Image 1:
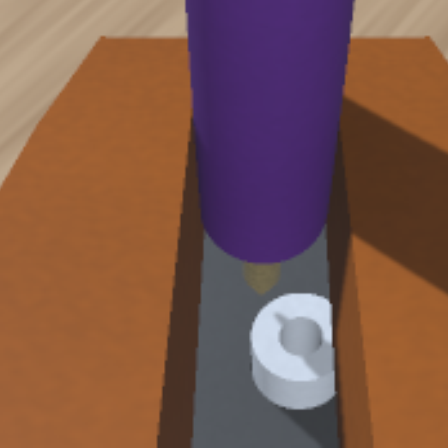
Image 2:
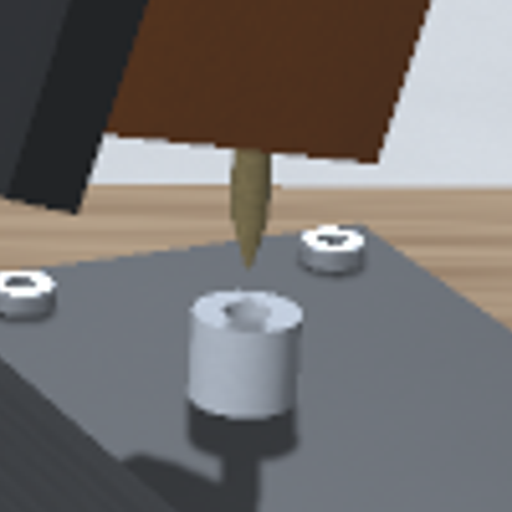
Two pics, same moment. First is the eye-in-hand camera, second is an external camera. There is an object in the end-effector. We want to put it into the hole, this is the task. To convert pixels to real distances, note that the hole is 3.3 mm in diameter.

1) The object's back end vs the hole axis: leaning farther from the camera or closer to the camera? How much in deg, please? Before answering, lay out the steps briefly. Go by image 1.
If it were straight, the object would be seen about 25° from end-on
It's seen about 22° from end-on
Its back end leans 25 - 22 = 3° closer to the camera, so its bottom points farther from the camera
So: 3° closer

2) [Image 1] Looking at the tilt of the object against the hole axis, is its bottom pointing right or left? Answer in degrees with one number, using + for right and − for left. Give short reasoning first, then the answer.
Bottom at (261, 293)
30 mm back along its center line: (267, 88)
If it were straight, that would be at (259, 60)
The difference has a component of 8.4 px right
At about 18.48 px/mm, that's 8.4 / 18.48 = 0.5 mm
Its back end leans asin(0.5 / 30) = 1° that way, so its bottom points left
So: -1

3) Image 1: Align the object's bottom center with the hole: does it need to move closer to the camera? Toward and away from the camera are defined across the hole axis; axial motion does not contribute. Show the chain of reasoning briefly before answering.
Image 1: bottom at (261, 293), hole at (301, 336)
Image 2: bottom at (248, 268), hole at (247, 311)
Let g be the gap along the axis, d the offset away from image 1's camera, and s the offset to the right in image 1
s ≈ -3.0 mm
In image 1 it looks 3.1 mm out along the axis: 0.39 g + 0.92 d + 0.04 s = 3.1
In image 2 it looks 2.9 mm out along the axis: 0.92 g + 0.27 d - 0.27 s = 2.9
Solving: g = 1.4 mm, d = 2.9 mm
So: yes

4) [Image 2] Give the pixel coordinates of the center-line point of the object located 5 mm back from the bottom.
(250, 201)

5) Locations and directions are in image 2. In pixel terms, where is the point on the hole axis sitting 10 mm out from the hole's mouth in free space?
(256, 172)

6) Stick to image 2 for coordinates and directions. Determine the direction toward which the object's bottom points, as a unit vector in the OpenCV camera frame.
[-0.05, 0.91, 0.42]

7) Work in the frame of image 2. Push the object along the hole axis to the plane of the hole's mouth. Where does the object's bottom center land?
(247, 287)

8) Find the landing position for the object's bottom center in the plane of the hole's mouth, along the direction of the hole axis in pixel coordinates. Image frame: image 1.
(261, 300)

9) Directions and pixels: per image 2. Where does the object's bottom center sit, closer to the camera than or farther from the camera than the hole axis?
farther

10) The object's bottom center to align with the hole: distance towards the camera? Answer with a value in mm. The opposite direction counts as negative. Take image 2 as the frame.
4.2
